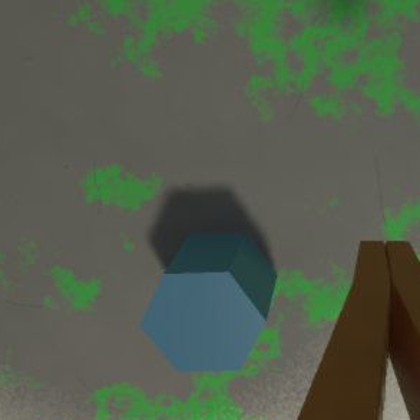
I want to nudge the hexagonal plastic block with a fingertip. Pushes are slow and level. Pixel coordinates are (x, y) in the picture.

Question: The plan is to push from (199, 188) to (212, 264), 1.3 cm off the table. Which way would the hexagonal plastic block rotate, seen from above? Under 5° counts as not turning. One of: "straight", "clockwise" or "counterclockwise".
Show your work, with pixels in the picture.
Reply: In the picture, it goes mostly down.
The center of mass is at (213, 298). Projected to the push's height, it's at (216, 291).
The push's line passes through the center of mass.
Pushing down, through the center of mass, slides it with almost no turn.
Answer: straight
